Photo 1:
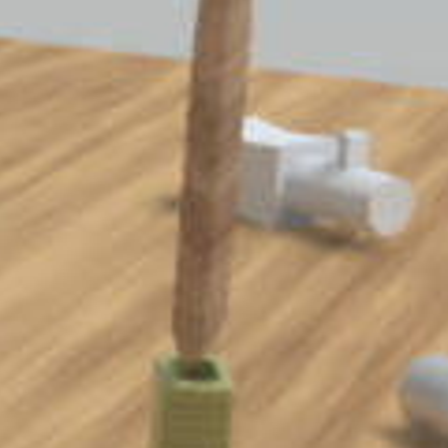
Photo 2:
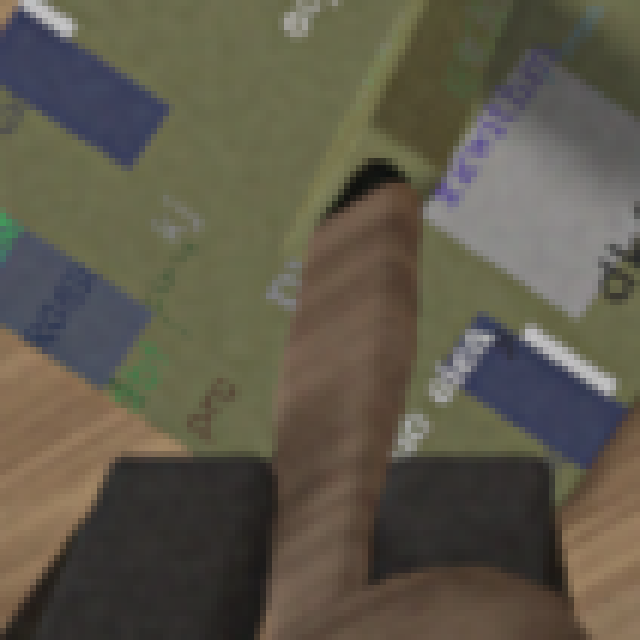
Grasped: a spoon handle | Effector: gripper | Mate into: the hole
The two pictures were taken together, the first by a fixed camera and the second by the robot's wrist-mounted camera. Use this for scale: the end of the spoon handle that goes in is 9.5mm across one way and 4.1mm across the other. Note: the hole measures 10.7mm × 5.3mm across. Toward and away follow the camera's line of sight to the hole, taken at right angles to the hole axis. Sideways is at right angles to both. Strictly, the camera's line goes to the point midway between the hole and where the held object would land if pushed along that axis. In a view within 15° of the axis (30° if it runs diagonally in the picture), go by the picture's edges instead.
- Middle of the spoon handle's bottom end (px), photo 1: [197, 351]
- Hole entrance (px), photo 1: [194, 369]
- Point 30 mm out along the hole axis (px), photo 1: [213, 106]
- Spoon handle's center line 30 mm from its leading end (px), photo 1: [216, 111]
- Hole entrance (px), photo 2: [361, 215]
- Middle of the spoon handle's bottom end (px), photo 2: [366, 214]
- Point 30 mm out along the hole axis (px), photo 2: [265, 433]
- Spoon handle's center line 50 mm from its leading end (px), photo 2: [337, 444]
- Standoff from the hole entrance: 3 mm
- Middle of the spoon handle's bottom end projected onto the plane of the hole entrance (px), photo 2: [373, 198]
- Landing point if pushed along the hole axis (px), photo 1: [195, 373]
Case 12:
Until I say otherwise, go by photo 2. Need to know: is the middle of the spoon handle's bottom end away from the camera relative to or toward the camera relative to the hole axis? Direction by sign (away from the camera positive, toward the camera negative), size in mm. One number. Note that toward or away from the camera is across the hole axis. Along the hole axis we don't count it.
-2
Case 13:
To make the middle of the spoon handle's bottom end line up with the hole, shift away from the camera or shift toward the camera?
Away
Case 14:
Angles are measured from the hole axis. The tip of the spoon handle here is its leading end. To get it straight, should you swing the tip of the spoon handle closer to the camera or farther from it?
closer
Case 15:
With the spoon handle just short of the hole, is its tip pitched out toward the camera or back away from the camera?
Back away from the camera
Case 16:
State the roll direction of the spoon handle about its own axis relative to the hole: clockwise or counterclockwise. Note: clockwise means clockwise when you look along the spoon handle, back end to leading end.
Clockwise
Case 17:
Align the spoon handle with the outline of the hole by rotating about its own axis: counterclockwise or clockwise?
Counterclockwise
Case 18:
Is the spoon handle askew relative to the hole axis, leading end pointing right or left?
Left
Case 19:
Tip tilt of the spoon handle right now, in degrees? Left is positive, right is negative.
+4°
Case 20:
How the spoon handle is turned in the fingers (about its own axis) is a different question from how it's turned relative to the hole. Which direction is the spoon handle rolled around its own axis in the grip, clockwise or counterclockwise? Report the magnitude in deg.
Counterclockwise, 29 deg
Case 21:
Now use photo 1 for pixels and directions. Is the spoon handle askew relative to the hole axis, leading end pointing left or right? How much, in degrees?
0 deg
